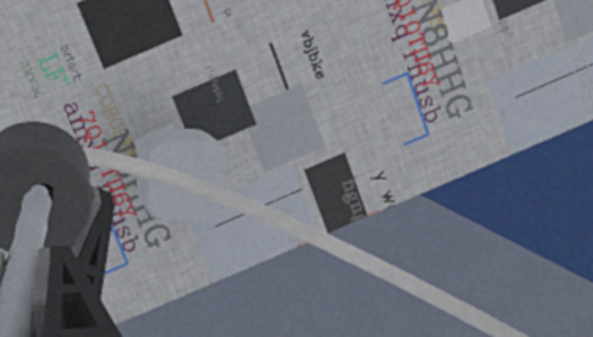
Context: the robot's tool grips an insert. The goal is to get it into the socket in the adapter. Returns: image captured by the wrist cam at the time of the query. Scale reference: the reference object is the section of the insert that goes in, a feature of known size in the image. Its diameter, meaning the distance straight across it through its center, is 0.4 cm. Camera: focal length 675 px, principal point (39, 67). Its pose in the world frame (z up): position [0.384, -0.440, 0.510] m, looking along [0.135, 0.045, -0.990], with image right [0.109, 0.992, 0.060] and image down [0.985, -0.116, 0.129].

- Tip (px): (39, 193)
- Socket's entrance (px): (44, 192)
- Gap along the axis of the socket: 3.5 mm
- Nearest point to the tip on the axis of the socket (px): (44, 200)
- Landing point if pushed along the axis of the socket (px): (39, 186)

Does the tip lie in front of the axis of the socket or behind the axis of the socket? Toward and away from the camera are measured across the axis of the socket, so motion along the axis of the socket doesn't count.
In front

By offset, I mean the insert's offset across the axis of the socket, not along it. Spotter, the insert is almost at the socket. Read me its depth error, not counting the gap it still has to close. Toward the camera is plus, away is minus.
+1.6 mm

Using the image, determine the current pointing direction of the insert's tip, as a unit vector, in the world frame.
[-0.10, 0.16, -0.98]

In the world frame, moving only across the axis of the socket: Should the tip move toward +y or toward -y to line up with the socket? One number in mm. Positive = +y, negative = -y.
1.0

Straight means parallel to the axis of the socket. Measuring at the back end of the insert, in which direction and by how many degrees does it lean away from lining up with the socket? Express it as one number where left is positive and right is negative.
+3°

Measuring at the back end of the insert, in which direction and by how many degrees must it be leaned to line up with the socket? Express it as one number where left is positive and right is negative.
-3°

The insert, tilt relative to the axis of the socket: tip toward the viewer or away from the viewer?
Away

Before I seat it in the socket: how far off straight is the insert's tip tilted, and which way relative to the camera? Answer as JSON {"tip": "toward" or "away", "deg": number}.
{"tip": "away", "deg": 2}

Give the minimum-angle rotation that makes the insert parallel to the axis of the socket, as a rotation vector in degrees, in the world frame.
[-3, 2, 1]

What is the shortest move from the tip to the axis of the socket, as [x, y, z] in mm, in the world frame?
[1.8, 1.0, -0.1]
